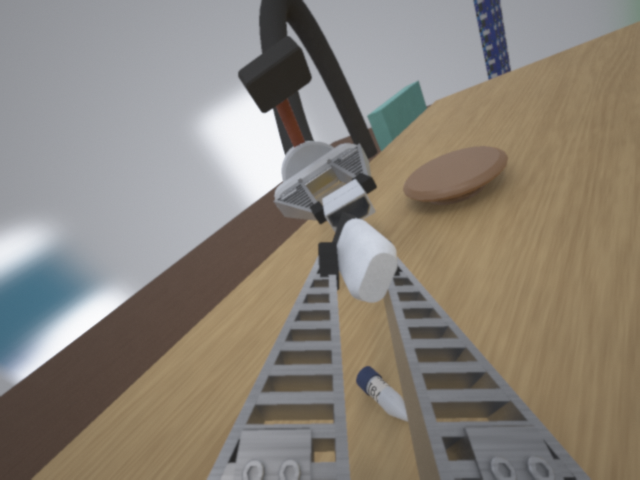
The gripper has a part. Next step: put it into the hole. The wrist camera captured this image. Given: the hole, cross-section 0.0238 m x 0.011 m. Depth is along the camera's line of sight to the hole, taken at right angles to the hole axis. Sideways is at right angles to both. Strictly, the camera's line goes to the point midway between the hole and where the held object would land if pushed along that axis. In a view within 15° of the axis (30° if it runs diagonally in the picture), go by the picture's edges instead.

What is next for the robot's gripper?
Swing the part's back end 7° to the left and 5° away from the viewer, pivoting on its tip. Twist it 39° clockwise, as seen from its back end. Move the part 7.1 mm to the right and 6.1 mm toward the viewer. Then push it straight in.
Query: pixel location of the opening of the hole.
x=350, y=213
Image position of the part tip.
x=344, y=234
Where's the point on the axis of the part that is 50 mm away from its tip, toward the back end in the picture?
x=373, y=272
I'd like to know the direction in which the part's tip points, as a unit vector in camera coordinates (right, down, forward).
[-0.13, -0.31, 0.94]
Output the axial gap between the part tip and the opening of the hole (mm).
10.2 mm
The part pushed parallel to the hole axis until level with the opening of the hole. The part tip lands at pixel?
x=342, y=227
